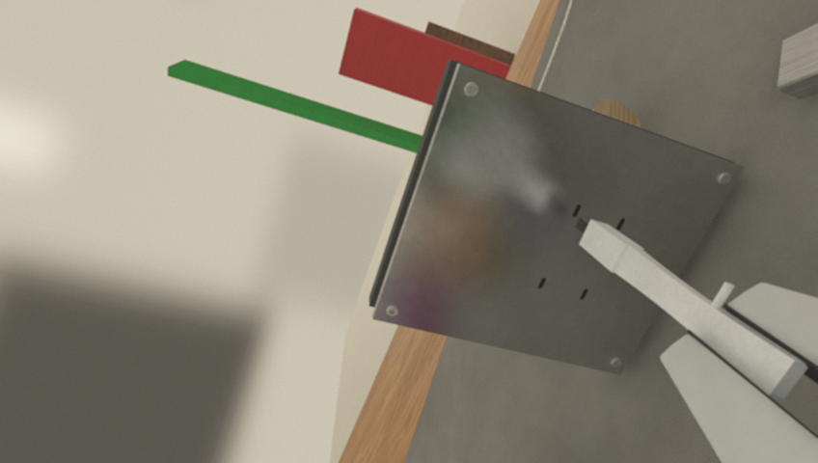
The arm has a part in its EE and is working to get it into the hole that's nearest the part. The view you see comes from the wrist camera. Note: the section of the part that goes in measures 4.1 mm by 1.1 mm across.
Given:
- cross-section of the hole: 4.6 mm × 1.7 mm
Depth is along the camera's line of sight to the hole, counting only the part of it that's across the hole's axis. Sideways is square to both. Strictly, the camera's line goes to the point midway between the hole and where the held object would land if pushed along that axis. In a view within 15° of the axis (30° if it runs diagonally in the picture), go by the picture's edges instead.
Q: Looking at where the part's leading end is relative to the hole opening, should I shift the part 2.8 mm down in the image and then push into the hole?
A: Not yet. That move goes the wrong way. Move the part 2.8 mm up in the image. Then slide it straight in.
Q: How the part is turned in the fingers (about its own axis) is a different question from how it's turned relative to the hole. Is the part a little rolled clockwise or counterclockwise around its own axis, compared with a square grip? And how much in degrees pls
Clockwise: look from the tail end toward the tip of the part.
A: counterclockwise, 29°
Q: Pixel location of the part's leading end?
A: [578, 222]
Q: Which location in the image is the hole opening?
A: [576, 210]
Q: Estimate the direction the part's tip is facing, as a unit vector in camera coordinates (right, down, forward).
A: [-0.09, -0.37, 0.92]
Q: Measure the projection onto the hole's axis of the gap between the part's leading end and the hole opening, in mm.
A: 5.4 mm
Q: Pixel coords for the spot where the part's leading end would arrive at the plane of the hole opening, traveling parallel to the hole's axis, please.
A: [571, 217]
